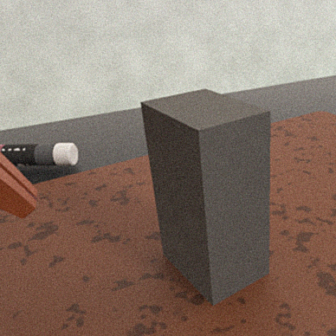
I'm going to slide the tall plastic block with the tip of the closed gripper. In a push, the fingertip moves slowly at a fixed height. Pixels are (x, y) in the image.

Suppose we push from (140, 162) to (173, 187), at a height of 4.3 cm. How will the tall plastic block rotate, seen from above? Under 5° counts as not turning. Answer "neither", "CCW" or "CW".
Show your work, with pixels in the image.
In the image, it goes mostly right.
The center of mass is at (209, 193).
The push's line passes below the center of mass.
Pushing right, below the center of mass, turns it counterclockwise.
Answer: CCW
